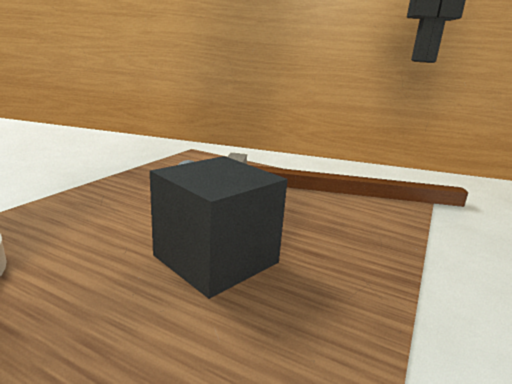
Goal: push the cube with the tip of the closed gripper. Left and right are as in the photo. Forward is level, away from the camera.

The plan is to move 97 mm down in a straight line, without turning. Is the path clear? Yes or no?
Yes
